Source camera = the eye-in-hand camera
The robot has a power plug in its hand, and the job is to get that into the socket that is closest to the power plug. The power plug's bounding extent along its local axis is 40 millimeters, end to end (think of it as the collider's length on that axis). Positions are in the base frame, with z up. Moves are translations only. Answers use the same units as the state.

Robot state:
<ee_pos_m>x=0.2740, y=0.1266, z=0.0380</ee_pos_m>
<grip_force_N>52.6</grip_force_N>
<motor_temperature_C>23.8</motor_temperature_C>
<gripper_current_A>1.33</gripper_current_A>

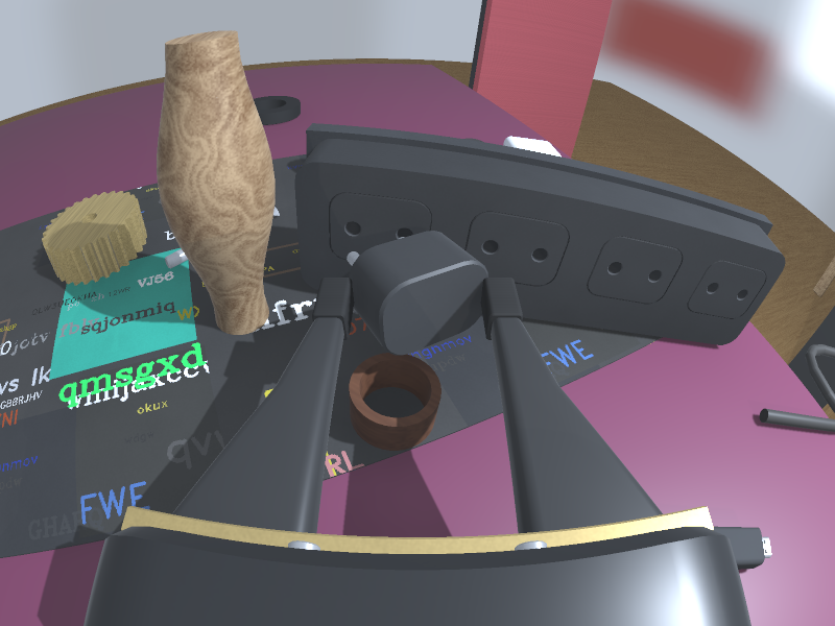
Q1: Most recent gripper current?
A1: 1.33 A
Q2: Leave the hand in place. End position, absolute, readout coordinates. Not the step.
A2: x=0.2740, y=0.1266, z=0.0380
